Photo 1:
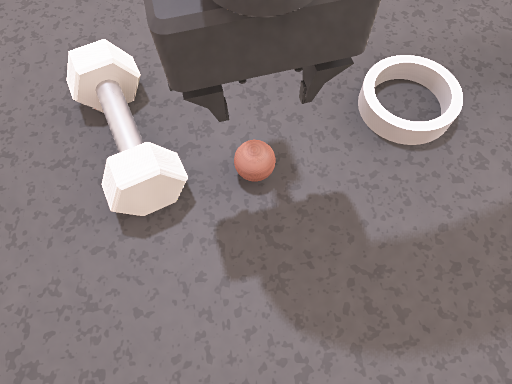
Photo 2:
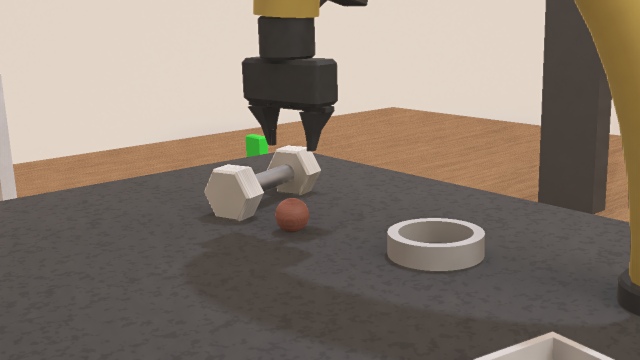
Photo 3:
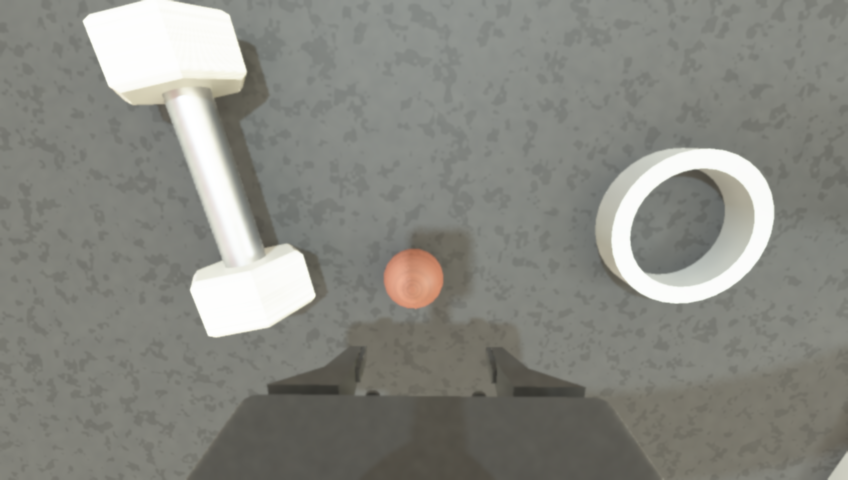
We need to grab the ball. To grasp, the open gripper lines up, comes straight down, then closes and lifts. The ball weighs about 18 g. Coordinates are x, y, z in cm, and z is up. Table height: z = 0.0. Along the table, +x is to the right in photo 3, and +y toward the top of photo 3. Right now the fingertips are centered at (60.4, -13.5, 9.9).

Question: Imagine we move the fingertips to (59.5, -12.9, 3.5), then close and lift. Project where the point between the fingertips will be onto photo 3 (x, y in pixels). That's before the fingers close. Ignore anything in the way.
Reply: (413, 286)

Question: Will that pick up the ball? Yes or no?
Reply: No

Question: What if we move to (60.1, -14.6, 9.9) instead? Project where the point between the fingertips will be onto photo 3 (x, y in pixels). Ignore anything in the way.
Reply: (421, 374)

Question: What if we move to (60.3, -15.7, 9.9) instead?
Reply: (424, 395)

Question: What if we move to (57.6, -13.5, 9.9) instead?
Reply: (366, 352)

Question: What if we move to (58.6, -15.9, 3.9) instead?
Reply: (398, 333)

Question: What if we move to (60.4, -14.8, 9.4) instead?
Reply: (426, 371)

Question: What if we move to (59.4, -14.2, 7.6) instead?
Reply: (407, 341)

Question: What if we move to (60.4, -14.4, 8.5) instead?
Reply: (426, 354)

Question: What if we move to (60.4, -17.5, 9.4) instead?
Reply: (426, 420)
